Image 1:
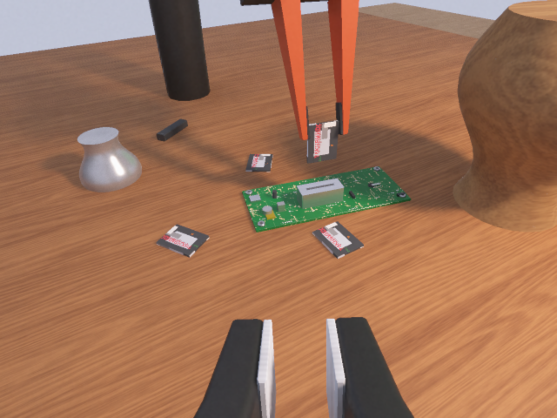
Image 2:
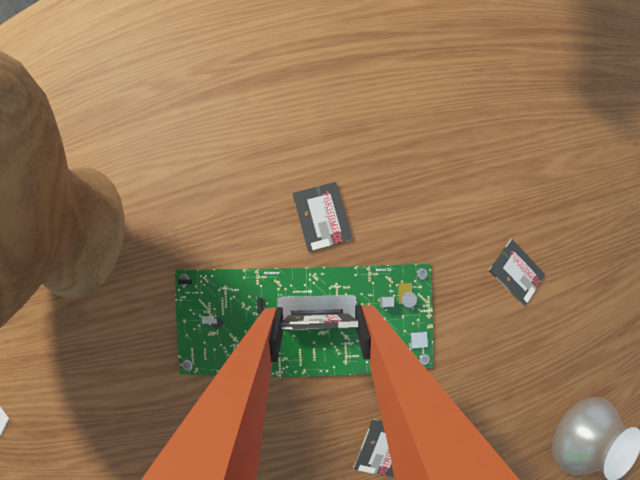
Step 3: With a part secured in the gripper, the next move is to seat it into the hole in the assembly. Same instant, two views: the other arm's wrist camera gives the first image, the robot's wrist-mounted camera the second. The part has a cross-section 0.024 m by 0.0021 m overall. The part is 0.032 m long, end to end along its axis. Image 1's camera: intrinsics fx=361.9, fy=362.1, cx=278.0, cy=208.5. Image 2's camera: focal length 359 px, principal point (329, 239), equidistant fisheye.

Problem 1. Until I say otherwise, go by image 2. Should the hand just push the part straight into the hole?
Yes. It's lined up and straight, so slide it straight in.
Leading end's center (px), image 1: (321, 160)
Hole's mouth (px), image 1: (320, 186)
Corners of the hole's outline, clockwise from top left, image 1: (305, 188), (333, 183), (334, 184), (306, 190)
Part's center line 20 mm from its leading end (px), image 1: (322, 137)
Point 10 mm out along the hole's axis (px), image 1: (320, 176)
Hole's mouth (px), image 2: (317, 312)
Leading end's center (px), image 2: (318, 317)
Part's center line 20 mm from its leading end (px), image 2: (319, 321)
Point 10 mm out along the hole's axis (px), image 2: (317, 314)
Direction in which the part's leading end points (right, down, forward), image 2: [-0.05, 0.13, 0.99]
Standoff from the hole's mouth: 24.8 mm
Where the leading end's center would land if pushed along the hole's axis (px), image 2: (317, 312)
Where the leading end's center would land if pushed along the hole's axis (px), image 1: (320, 186)
